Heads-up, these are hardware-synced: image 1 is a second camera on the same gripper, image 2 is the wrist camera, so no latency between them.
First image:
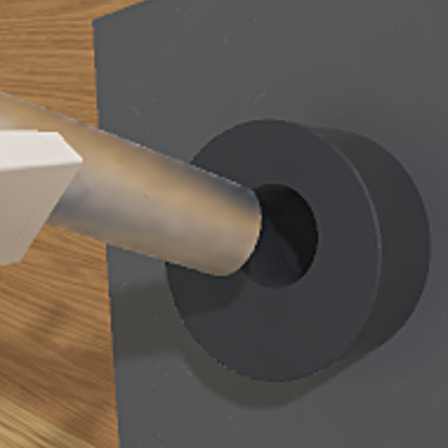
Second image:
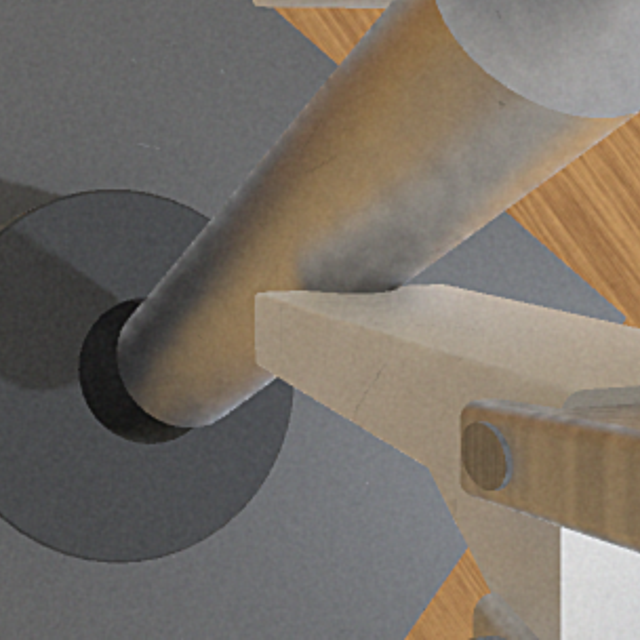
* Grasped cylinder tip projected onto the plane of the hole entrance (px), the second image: [150, 356]
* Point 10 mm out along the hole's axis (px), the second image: [167, 373]
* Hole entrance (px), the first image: [272, 236]
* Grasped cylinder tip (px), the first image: [228, 230]
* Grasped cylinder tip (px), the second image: [180, 362]
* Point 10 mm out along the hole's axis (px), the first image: [247, 237]

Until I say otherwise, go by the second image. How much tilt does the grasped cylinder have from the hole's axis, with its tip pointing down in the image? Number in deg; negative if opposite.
21

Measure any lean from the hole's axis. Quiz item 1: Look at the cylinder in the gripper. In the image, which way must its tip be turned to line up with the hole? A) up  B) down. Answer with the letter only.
A
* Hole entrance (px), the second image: [148, 369]
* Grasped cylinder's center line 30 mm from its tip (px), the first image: [111, 190]
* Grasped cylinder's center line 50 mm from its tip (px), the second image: [327, 222]
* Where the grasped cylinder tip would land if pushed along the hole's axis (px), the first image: [268, 228]
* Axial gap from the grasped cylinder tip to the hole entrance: 15.2 mm

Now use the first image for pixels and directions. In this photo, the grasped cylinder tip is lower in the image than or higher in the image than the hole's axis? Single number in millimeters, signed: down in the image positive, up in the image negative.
-1.9

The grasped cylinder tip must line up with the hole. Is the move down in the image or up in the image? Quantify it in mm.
Down, 1.9 mm
